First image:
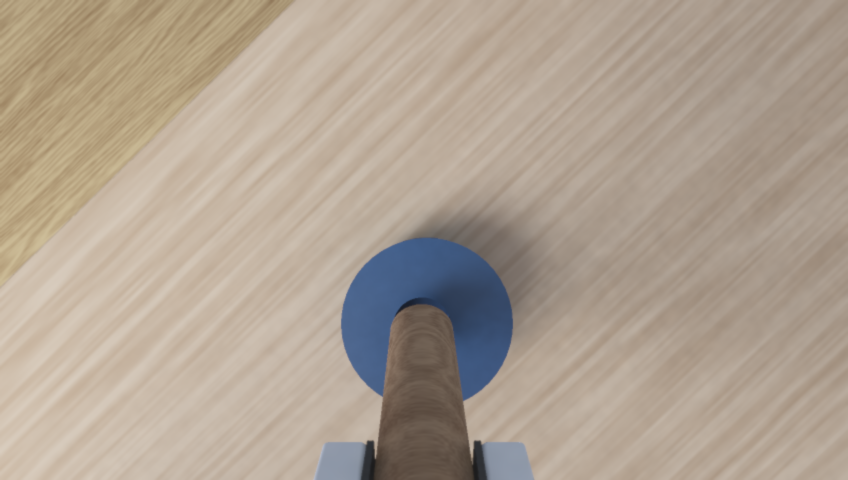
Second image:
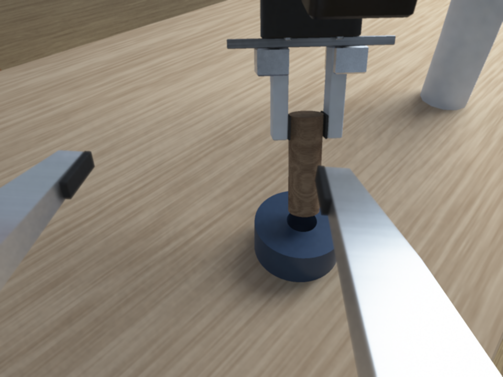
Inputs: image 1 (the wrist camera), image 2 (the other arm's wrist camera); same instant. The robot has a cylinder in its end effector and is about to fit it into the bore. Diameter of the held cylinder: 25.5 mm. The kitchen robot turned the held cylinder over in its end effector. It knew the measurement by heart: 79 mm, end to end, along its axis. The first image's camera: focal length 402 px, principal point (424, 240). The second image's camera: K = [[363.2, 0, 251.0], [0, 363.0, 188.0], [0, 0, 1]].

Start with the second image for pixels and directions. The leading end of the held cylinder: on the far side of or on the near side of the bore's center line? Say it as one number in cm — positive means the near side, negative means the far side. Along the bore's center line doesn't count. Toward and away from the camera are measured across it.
0.10
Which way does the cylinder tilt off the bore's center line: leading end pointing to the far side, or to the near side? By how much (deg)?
Near side, 19 deg
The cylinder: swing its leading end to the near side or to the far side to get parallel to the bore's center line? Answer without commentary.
Far side
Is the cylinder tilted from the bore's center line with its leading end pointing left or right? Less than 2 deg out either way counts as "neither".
Right
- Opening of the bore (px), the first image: (421, 326)
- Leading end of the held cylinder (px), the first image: (421, 331)
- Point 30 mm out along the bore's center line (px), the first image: (421, 345)
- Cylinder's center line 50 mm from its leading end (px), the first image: (423, 429)
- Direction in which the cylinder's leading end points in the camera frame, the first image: [-0.01, -0.36, 0.93]
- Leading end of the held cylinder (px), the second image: (303, 209)
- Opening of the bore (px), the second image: (301, 220)
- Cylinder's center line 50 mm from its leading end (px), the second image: (305, 151)
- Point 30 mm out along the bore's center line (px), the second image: (305, 195)
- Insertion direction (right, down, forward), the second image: [0.00, 0.73, 0.68]
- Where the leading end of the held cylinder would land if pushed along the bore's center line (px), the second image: (302, 221)
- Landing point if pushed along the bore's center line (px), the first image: (421, 323)
